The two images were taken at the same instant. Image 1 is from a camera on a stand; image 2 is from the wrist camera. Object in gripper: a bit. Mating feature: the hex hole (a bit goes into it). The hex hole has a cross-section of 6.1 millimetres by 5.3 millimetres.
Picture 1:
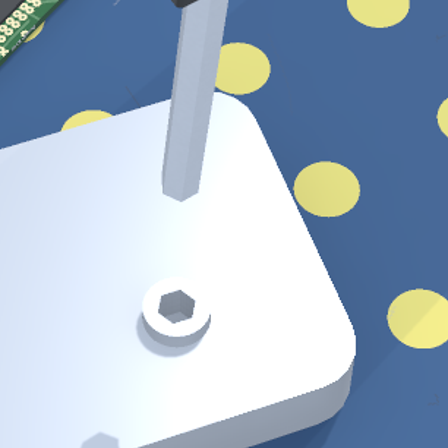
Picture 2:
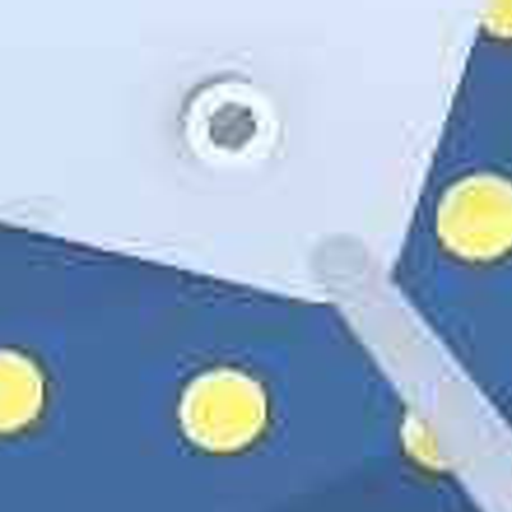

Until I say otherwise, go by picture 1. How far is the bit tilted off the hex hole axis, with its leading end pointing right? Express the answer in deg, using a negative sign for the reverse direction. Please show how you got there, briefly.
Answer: Leading end at (179, 185)
30 mm back along its center line: (196, 66)
If it were straight, that would be at (180, 56)
The difference has a component of 15.8 px right
At about 7.9 px/mm, that's 15.8 / 7.9 = 2.0 mm
Its back end leans asin(2.0 / 30) = 4° that way, so its leading end points left
Final answer: -4
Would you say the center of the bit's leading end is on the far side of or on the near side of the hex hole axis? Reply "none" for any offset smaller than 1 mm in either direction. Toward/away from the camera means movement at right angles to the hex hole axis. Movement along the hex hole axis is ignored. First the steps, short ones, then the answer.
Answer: Picture 1: leading end at (179, 185), hex hole at (176, 306)
Picture 2: leading end at (336, 257), hex hole at (231, 126)
Let g be the gap along the axis, d the offset away from picture 1's camera, and s the offset to the right in picture 1
s ≈ 0.3 mm
In picture 1 it looks 16.7 mm out along the axis: 0.5 g + 0.87 d = 16.7
In picture 2 it looks -0.6 mm across the axis (right is positive): 0.97 d + 0.23 s = -0.6
Solving: g = 34.6 mm, d = -0.7 mm
Final answer: none
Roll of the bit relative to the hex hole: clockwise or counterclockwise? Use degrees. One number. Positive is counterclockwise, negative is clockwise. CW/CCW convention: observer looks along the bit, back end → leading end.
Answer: 14
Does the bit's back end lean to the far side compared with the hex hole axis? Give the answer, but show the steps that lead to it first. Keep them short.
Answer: If it were straight, the bit would be seen about 33° from end-on
It's seen about 30° from end-on
Its back end leans 33 - 30 = 3° to the near side, so its leading end points to the far side
Final answer: no
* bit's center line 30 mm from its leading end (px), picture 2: (487, 458)
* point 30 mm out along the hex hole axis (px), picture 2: (321, 230)
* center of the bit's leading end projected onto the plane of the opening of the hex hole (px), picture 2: (229, 132)
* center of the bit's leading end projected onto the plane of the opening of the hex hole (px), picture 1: (178, 310)
